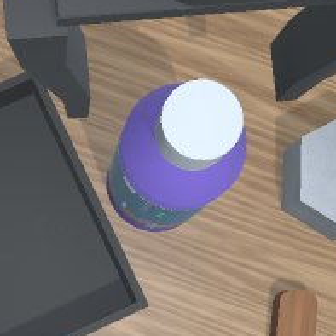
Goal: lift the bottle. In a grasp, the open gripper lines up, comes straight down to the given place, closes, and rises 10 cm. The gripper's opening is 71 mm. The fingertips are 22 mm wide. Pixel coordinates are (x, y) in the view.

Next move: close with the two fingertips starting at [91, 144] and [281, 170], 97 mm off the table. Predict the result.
It's held firmly, and lifts cleanly.
